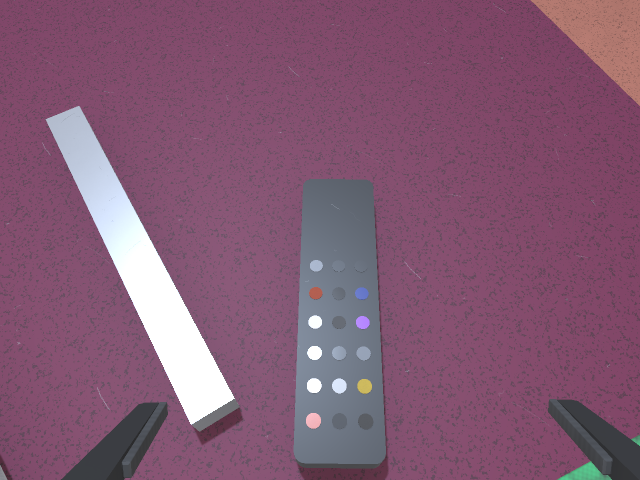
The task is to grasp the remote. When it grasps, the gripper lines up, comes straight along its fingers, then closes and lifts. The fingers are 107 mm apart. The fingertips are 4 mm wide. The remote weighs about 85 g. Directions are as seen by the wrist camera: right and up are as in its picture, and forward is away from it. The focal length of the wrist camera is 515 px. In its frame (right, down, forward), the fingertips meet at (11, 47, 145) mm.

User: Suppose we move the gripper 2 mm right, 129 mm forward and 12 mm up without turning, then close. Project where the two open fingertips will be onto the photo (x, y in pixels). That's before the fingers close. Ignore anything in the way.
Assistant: (243, 305) and (443, 304)

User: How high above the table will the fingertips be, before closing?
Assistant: 8 mm

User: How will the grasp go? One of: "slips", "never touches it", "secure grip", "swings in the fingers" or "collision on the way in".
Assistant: secure grip
